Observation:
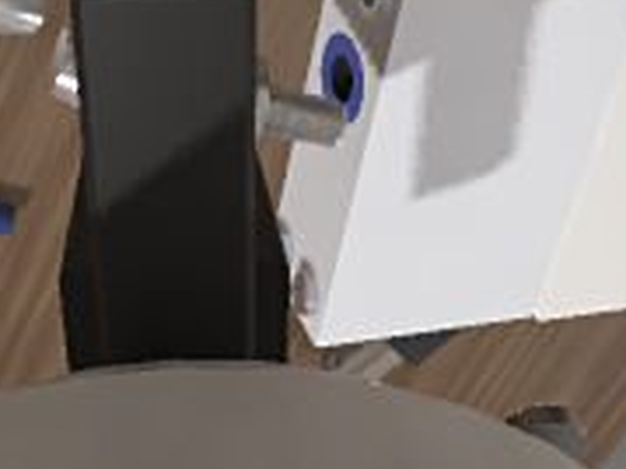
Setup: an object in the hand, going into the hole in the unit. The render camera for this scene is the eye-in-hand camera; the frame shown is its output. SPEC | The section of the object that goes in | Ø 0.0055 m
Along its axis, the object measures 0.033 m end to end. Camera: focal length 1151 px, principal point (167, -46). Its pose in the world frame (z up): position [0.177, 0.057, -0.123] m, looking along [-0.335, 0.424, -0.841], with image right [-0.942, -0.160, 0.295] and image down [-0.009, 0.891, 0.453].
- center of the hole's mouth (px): (341, 78)
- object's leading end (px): (339, 125)
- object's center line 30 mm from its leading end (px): (86, 66)
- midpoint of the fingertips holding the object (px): (166, 77)
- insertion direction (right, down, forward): [0.95, -0.02, 0.32]
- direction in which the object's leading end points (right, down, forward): [0.94, 0.24, 0.24]
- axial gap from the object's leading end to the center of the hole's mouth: 7.9 mm
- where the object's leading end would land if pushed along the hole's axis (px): (401, 120)

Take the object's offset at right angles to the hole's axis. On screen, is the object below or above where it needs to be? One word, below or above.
below

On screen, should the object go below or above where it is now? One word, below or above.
above

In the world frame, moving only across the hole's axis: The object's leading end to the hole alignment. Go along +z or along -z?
-z

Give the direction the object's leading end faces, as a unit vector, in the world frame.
[-0.97, 0.17, 0.19]

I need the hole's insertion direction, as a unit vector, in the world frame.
[-1.00, -0.03, 0.00]

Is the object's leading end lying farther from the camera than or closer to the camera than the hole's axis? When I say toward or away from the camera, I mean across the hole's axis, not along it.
closer

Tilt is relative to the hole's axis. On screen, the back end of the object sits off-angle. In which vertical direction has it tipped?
Up

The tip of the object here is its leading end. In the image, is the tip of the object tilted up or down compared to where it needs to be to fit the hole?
down

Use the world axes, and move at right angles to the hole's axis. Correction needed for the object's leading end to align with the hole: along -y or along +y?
+y

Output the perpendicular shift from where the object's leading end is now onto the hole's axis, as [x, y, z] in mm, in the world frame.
[-0.1, 3.6, -14.6]

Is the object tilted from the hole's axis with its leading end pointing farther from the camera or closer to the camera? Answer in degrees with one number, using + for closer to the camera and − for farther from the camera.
2
